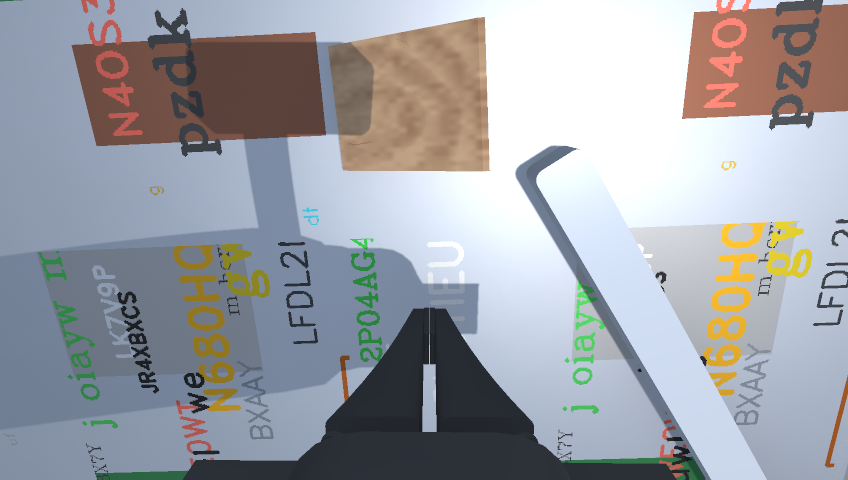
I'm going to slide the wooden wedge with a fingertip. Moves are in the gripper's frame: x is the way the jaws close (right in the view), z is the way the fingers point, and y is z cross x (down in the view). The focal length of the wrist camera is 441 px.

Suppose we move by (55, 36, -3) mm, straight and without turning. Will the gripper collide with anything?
No.

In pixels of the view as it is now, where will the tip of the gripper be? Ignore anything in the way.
(569, 409)

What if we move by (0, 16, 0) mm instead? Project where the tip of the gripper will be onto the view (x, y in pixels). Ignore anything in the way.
(429, 358)

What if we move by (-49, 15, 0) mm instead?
(304, 357)

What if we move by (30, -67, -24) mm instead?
(535, 144)

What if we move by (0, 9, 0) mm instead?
(429, 344)
